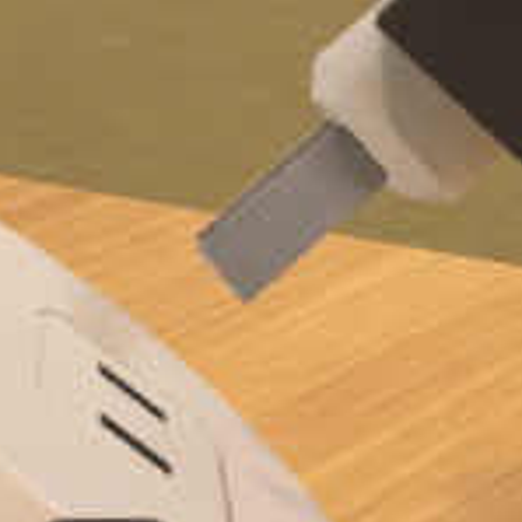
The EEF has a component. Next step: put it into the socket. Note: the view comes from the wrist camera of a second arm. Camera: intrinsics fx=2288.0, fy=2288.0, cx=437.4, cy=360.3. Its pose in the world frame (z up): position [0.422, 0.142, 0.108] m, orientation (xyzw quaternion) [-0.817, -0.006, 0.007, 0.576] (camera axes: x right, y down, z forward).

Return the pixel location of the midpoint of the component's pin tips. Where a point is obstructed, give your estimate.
(218, 270)
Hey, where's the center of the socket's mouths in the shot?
(134, 418)
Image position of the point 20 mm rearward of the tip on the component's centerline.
(389, 120)
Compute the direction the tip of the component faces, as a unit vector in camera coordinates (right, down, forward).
[-0.75, 0.66, 0.00]
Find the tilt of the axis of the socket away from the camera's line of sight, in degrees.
75 degrees
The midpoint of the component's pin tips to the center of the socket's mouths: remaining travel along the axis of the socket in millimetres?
14.7 mm
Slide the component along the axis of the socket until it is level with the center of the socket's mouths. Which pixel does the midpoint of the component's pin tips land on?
(110, 391)
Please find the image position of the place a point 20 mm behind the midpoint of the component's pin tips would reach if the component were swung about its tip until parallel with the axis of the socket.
(369, 101)
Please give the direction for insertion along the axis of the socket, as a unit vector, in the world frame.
[-0.67, -0.11, -0.73]
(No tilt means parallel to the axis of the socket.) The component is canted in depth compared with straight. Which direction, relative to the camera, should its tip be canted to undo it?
Away from the camera
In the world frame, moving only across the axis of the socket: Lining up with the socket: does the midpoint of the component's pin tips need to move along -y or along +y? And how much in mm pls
-y, 1.7 mm
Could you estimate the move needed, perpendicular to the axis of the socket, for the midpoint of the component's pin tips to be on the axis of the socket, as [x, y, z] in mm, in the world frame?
[2.3, -1.7, -1.8]
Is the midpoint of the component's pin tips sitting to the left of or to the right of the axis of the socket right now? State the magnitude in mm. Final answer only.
left, 3.1 mm
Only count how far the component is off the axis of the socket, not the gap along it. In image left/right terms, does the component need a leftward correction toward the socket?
No
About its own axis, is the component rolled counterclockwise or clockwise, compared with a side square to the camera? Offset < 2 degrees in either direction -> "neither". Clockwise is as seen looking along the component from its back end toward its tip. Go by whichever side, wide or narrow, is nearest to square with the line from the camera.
counterclockwise
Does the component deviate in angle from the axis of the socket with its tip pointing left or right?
left
